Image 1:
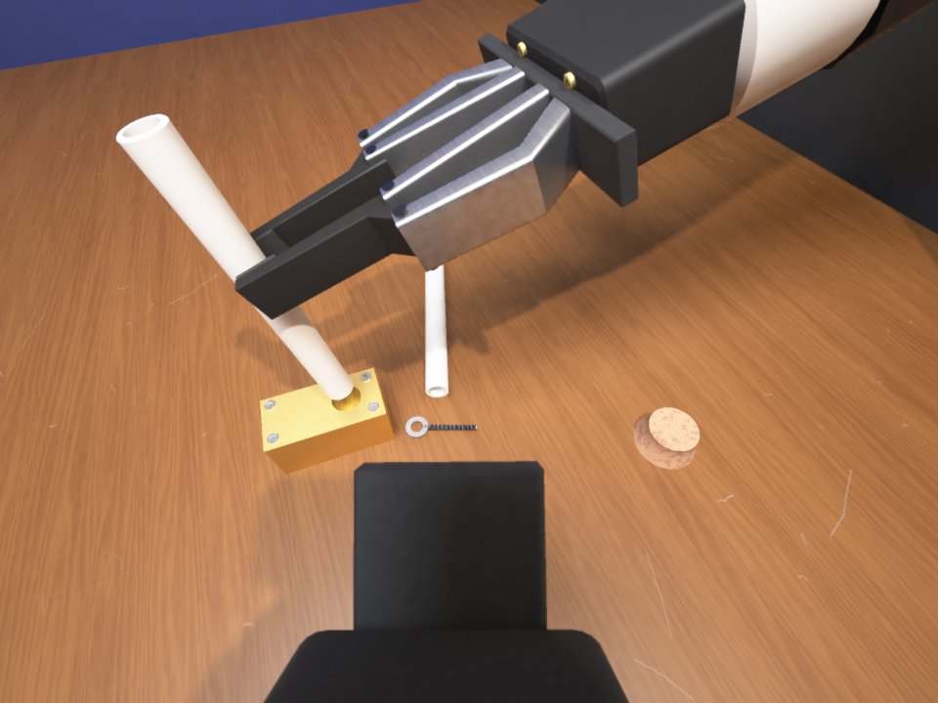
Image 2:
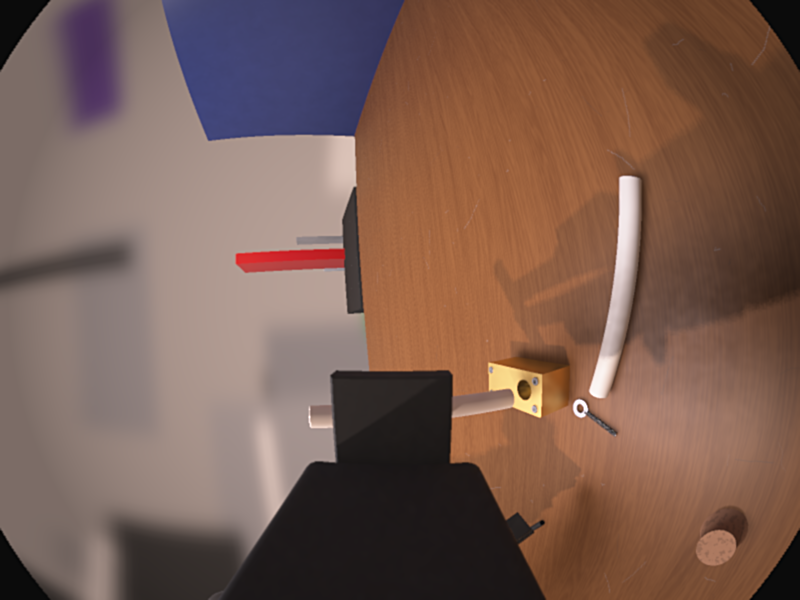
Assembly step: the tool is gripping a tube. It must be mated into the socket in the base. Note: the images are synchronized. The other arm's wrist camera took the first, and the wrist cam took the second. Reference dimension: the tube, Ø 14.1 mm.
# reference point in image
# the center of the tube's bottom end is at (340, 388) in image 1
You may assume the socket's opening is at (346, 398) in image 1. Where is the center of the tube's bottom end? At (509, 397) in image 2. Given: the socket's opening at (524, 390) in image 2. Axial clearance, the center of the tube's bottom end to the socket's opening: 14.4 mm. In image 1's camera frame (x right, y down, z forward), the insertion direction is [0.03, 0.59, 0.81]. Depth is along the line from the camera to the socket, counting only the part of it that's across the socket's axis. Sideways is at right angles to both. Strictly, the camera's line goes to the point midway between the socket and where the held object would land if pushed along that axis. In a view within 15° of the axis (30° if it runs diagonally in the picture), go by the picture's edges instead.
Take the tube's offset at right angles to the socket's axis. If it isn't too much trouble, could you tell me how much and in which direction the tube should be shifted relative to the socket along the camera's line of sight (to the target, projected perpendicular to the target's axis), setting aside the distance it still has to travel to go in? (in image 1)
2 mm away from the camera
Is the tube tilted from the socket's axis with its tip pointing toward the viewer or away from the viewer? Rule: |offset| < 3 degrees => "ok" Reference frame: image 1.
toward
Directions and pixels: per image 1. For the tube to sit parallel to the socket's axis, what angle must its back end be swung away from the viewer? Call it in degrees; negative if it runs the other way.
-4.3
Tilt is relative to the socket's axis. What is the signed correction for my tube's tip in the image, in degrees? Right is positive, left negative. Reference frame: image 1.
-6.8°
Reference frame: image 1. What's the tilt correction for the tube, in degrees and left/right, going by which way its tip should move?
6.8° left
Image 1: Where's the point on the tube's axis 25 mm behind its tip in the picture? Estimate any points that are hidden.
(319, 360)
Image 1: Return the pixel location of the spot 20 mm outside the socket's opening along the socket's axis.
(336, 378)
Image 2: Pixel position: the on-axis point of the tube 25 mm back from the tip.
(478, 403)
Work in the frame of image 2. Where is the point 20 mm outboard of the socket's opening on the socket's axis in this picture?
(503, 396)
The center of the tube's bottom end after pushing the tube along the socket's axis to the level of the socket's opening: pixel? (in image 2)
(523, 393)
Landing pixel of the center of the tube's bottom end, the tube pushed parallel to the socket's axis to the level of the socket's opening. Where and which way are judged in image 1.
(347, 402)
